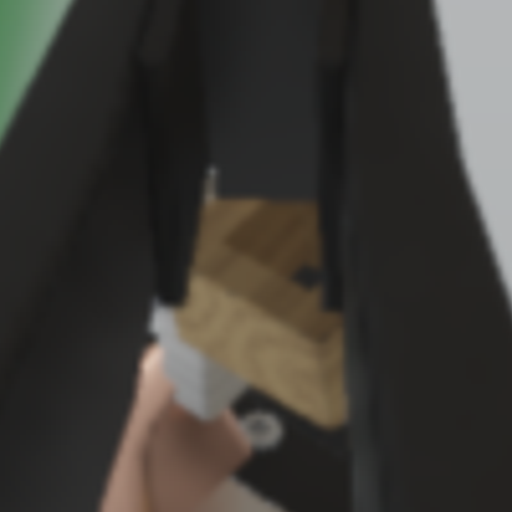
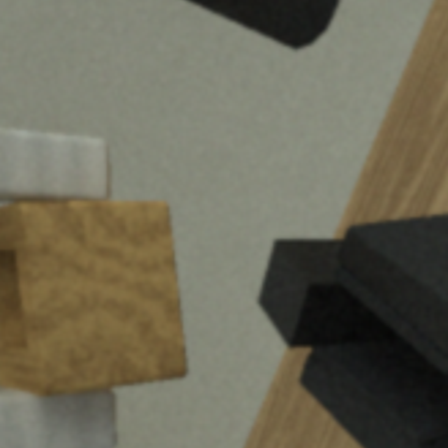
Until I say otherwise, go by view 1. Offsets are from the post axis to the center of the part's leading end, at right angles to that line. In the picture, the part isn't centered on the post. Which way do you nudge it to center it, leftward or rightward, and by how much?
Leftward, 1.7 mm
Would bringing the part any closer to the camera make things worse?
No
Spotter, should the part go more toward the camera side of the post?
Yes
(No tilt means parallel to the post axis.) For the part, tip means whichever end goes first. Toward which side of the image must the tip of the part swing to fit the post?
Right
